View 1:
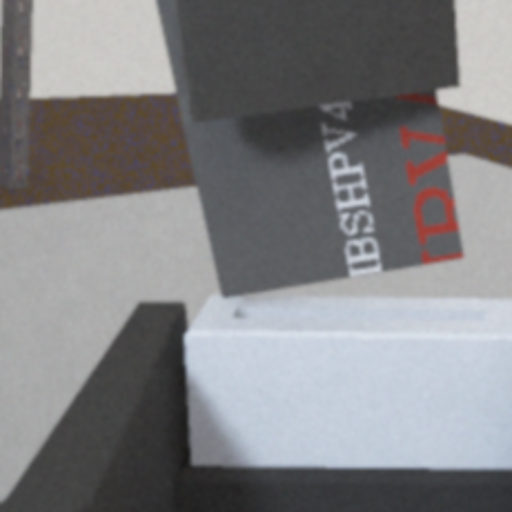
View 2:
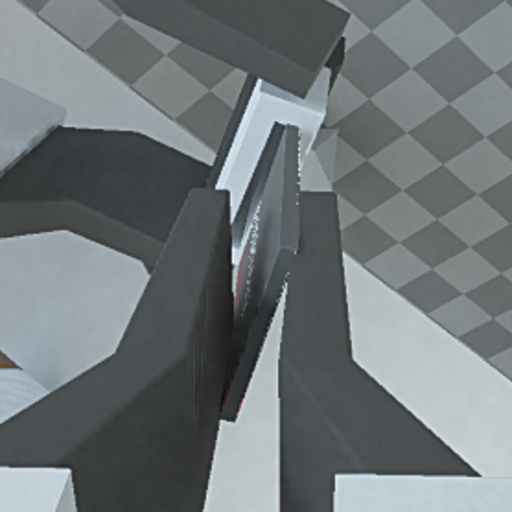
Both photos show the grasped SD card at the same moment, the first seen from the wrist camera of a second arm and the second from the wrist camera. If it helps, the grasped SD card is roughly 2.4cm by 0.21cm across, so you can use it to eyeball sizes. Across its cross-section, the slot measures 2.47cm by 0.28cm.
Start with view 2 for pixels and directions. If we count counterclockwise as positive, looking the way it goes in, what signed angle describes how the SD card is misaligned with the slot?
3°
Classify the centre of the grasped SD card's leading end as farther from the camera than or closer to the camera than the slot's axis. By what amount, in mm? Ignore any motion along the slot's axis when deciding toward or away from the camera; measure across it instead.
1.5 mm closer
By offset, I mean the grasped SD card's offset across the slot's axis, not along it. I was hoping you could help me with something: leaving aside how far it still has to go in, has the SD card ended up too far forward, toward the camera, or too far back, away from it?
forward
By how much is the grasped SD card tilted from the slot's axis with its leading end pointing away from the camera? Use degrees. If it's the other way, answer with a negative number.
10
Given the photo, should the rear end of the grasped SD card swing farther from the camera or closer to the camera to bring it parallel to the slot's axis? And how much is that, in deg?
10° farther
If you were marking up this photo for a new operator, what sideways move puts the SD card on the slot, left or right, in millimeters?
Left, 2.1 mm
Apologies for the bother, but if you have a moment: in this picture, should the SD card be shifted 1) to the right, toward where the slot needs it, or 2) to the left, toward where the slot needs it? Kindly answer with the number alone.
2
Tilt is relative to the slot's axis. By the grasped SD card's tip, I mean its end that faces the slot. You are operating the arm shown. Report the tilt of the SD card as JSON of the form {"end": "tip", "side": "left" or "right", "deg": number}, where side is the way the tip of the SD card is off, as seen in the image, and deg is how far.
{"end": "tip", "side": "left", "deg": 3}
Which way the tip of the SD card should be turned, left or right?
It should be turned to the right.
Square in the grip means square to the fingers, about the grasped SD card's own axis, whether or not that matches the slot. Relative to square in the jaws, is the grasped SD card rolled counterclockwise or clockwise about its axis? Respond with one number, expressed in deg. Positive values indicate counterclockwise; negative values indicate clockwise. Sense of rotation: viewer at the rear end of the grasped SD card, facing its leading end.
-17
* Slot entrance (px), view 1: x=361, y=313
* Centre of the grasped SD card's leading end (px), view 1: x=344, y=275
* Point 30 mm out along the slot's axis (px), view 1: x=358, y=4
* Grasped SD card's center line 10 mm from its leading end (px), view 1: x=325, y=178
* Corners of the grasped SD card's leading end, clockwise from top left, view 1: x=225, y=292, x=463, y=252, x=464, y=258, x=222, y=299
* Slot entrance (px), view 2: x=256, y=188
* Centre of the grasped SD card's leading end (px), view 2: x=269, y=196
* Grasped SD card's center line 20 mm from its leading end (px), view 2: x=261, y=275
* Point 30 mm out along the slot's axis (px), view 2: x=221, y=342
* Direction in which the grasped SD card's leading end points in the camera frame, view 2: [-0.06, -0.34, 0.94]
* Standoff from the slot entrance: 3.3 mm
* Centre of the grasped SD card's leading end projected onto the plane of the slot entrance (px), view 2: x=271, y=183
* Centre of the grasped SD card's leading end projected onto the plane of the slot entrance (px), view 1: x=344, y=307
